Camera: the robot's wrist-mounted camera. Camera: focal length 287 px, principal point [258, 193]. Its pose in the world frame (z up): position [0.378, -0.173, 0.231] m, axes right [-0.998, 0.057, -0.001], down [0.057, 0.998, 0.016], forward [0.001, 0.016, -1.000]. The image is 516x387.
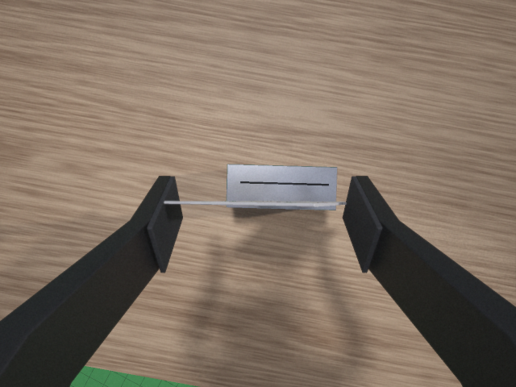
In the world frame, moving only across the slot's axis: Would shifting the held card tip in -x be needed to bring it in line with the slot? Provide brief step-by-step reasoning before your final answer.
Move right ≈ -13.1 mm, along [-1.00, 0.06, 0.00]
Move down in the image ≈ -10.8 mm, along [0.06, 1.00, 0.00]
x: -13.1 × -1.0 + -10.8 × 0.06 = 12.5 mm
Answer: no

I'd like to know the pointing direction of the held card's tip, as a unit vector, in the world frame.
[-0.45, 0.06, -0.89]

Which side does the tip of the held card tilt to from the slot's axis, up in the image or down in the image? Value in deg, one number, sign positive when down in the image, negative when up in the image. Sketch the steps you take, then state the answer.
Tip at [309, 202]
50 mm back along its center line: [274, 202]
If it were straight, that would be at [332, 207]
The difference has a component of 4.4 px up in the image
At about 2.47 px/mm, that's 4.4 / 2.47 = 1.8 mm
Its back end leans asin(1.8 / 50) = 2° that way, so its tip points down in the image
Answer: 2

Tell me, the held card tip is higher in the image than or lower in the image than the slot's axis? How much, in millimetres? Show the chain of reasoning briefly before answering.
Tip at [309, 202], slot at [284, 183]
Gap along the axis ≈ 12.2 mm
Pushed straight in, it lands at [305, 201]
Its miss has a component of 17.6 px down in the image
Scale that way ≈ 1.64 px/mm
Offset = 17.6 / 1.64 = 10.7 mm
Answer: lower, 10.7 mm

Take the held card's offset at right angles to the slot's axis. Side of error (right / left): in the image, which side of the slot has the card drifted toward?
Right

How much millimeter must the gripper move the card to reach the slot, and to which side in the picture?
13.1 mm to the left

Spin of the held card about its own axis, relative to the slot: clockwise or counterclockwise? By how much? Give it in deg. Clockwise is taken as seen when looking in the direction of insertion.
counterclockwise, 2°

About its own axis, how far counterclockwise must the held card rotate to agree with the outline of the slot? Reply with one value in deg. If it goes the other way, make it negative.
-2

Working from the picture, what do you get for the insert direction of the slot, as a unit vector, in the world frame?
[0.00, 0.00, -1.00]
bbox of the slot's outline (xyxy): [241, 181, 327, 185]
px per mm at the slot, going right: 1.6
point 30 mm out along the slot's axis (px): [289, 182]
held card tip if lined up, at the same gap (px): [286, 183]
